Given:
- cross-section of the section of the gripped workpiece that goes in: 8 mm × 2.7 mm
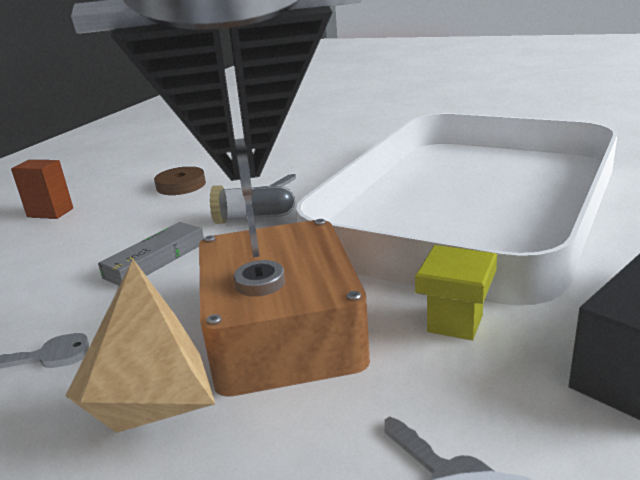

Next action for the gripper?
It's lined up and straight, so slide it straight in.

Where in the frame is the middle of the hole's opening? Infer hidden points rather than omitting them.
(258, 271)

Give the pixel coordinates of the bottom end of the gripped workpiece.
(256, 255)

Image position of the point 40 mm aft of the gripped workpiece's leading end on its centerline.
(242, 164)

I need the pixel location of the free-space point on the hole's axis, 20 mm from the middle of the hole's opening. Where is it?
(252, 229)

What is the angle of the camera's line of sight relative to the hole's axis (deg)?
61.1°

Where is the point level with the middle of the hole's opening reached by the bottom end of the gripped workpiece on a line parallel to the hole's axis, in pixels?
(258, 271)
